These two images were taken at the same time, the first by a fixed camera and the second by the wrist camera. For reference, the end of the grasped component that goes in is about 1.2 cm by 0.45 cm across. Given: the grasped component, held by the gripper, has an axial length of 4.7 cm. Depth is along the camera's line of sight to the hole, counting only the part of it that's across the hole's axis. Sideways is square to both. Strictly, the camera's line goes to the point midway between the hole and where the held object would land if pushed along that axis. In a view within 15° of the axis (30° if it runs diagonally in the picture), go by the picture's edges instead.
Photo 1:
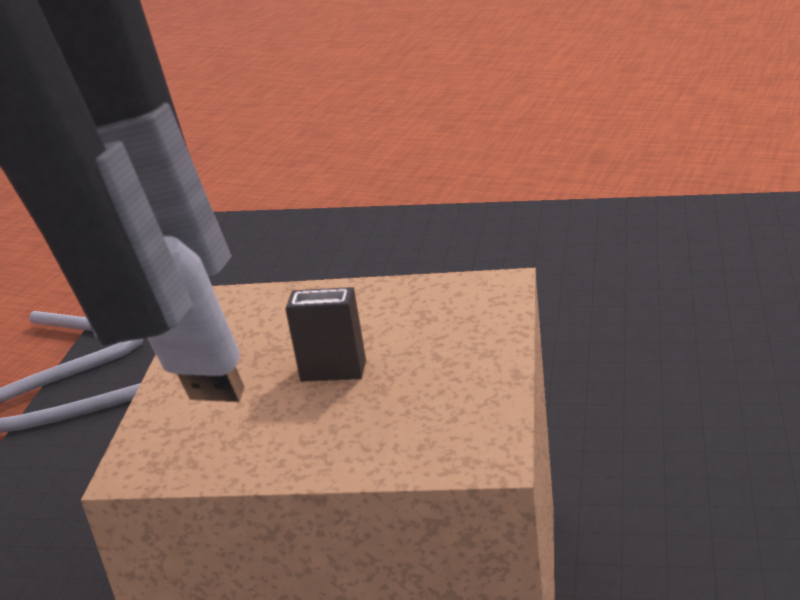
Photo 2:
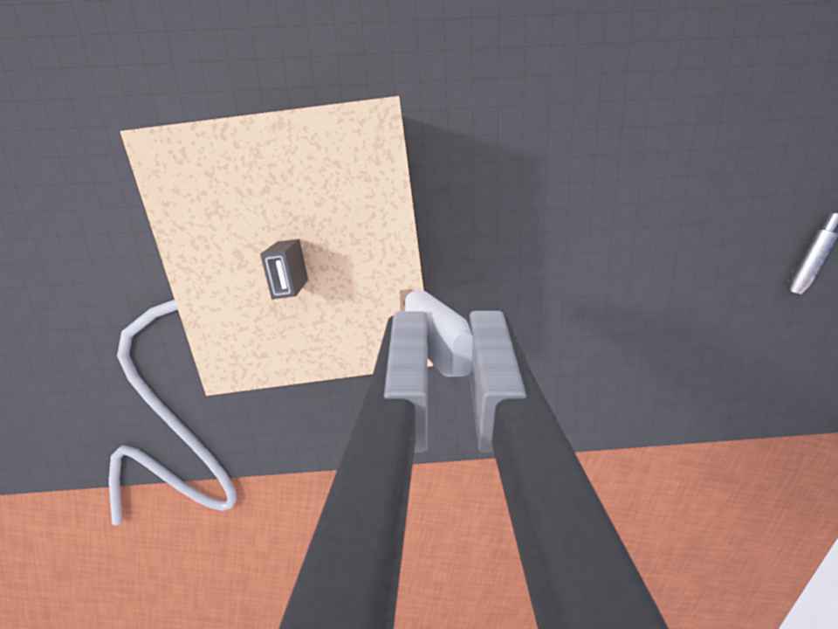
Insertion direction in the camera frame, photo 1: [0.12, 0.85, 0.50]
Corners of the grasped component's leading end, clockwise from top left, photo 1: (195, 384), (245, 386), (240, 403), (189, 400)

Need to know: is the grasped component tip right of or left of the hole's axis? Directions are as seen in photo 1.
Left

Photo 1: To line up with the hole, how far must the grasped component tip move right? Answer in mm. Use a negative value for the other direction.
28.2
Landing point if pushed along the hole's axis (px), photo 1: (218, 396)
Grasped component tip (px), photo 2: (405, 305)

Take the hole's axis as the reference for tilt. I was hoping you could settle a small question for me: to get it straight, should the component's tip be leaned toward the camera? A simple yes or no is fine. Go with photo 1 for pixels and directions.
Yes

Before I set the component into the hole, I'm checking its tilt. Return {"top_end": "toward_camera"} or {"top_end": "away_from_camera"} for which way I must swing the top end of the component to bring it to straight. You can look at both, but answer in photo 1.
{"top_end": "away_from_camera"}
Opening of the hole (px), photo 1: (319, 296)
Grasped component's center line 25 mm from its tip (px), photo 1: (183, 321)
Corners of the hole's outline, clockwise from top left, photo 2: (266, 258), (281, 257), (289, 292), (275, 294)
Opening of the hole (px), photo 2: (278, 275)
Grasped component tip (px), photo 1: (217, 393)
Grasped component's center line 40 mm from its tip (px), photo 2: (452, 345)

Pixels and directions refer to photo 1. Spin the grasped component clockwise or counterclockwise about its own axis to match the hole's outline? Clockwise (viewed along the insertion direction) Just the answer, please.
Counterclockwise

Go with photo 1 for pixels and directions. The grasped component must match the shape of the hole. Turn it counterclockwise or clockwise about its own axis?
Counterclockwise

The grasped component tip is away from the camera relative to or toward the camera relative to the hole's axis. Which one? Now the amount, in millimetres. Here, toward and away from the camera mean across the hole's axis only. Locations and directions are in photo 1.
Toward, 34.4 mm

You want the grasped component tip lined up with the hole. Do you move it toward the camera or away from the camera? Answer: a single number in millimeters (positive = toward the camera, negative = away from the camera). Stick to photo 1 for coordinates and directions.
-34.4
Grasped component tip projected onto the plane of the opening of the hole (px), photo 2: (405, 304)
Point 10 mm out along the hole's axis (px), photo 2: (270, 283)
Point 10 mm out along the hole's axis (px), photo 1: (313, 262)

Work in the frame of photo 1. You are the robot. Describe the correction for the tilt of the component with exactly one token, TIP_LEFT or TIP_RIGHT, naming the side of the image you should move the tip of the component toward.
TIP_LEFT

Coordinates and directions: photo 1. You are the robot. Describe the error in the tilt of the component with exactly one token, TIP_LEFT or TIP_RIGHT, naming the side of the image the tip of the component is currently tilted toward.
TIP_RIGHT

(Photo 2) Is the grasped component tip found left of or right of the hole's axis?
Right

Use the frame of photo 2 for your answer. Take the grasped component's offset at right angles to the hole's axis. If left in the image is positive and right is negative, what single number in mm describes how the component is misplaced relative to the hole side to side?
-43.8 mm

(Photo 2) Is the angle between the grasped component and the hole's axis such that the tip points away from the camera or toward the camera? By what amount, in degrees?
Away, 8.9°

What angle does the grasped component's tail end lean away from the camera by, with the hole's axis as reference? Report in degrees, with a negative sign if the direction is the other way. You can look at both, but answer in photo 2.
-8.9
